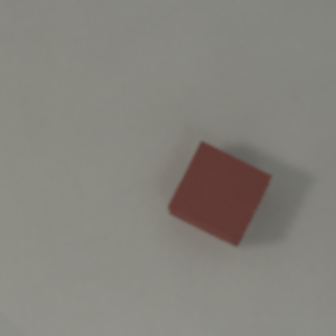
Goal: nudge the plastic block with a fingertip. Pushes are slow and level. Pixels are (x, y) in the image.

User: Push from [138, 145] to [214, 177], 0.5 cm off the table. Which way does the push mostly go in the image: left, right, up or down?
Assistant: right

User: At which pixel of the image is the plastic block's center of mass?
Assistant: [219, 195]

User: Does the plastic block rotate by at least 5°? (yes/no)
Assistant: yes
